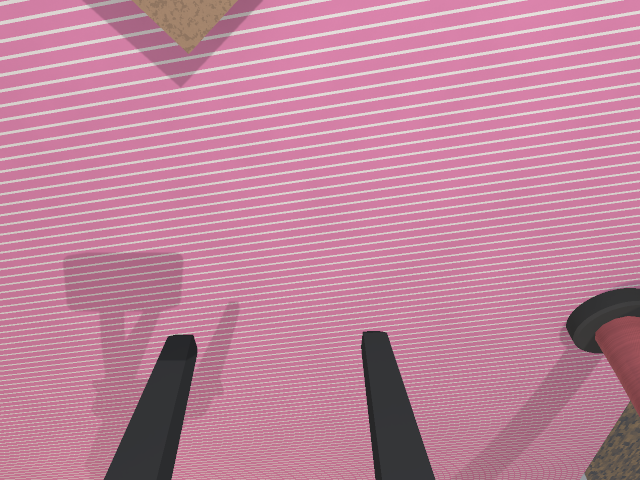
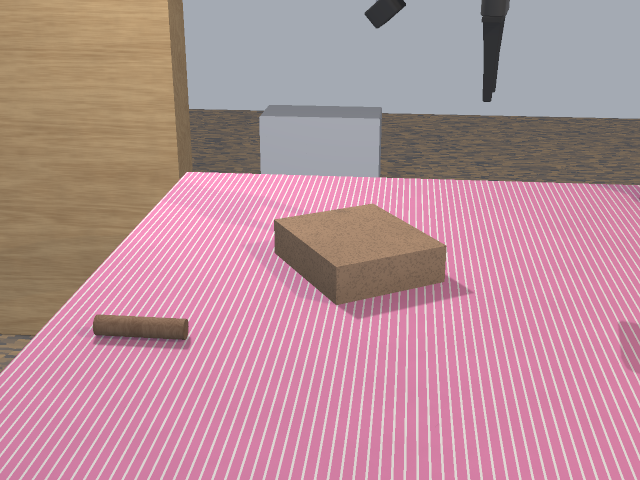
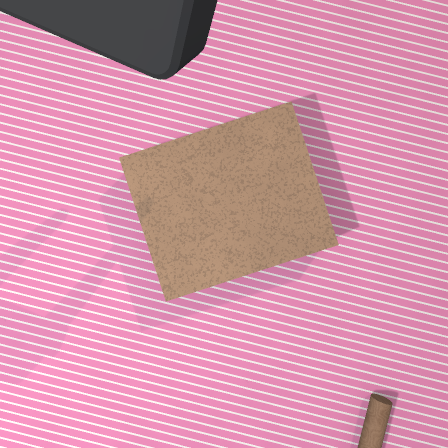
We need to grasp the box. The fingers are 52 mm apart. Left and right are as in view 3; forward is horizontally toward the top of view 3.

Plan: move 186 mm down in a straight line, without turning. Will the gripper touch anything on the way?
No
